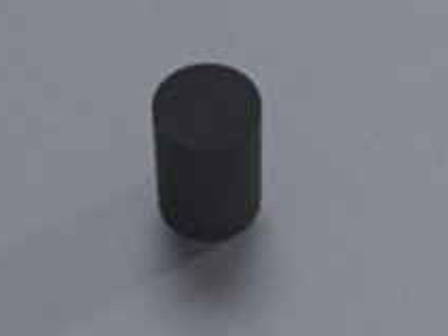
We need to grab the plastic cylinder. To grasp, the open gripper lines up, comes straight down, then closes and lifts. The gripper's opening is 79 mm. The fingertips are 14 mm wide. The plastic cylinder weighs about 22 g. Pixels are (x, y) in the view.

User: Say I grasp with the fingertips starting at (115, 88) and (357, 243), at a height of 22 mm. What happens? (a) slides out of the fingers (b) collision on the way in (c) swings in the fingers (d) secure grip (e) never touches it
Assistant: d
